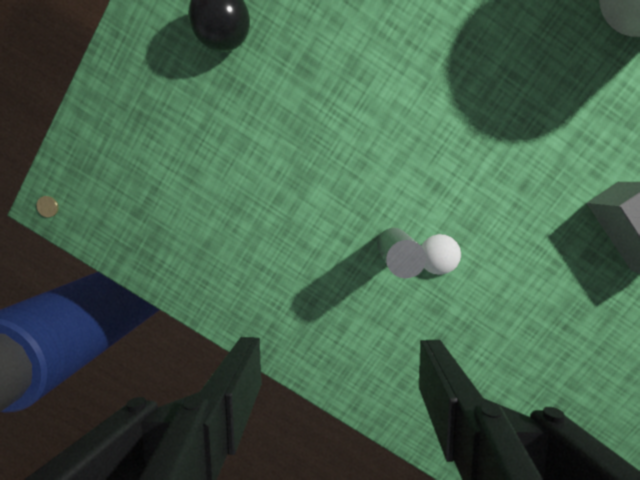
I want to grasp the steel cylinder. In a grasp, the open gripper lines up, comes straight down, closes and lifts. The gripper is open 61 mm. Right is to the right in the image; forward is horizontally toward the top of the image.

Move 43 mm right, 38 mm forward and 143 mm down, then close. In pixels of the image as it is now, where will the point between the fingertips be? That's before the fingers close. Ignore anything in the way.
(397, 221)

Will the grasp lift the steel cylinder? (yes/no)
no
